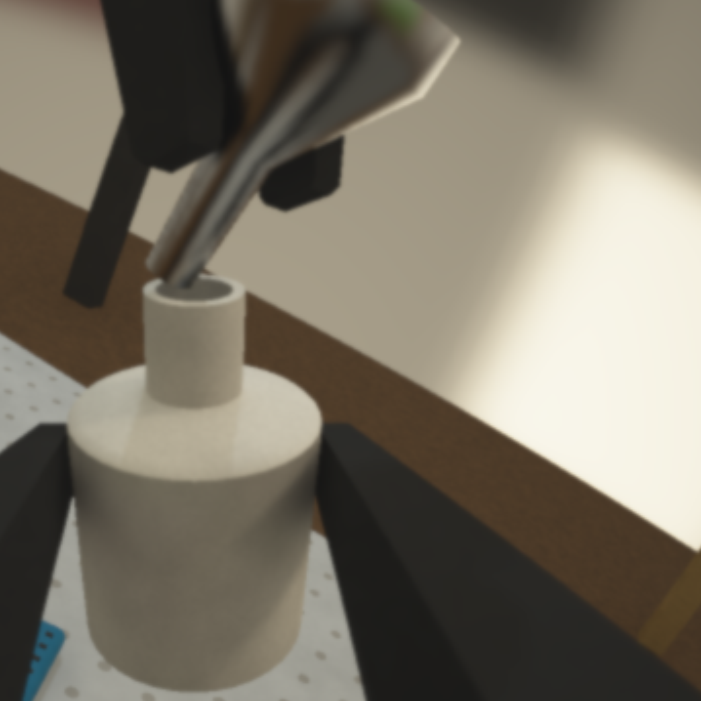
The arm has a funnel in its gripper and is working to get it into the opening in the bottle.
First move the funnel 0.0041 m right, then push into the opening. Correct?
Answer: Not yet. Swing the funnel's rear end 29° left and 7° to the far side, pivoting on its tip. Then make that move, and slide it straight in.
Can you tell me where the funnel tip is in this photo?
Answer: (169, 273)
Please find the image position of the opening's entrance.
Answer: (194, 289)
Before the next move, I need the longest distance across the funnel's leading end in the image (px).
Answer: 53
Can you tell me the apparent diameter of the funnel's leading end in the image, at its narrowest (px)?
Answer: 19
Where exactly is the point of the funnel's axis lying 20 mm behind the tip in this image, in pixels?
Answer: (230, 170)
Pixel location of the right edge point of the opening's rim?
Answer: (233, 289)
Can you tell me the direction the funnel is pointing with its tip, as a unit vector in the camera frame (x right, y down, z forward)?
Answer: [-0.48, 0.72, 0.50]
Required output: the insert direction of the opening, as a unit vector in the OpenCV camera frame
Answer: [0.00, 0.88, 0.47]
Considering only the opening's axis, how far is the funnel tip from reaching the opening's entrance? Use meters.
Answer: 0.0025 m
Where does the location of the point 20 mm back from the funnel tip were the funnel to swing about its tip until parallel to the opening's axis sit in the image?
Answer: (167, 152)
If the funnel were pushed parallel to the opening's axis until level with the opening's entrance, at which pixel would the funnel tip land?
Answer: (169, 288)
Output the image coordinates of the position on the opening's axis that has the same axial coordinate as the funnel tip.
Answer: (194, 274)
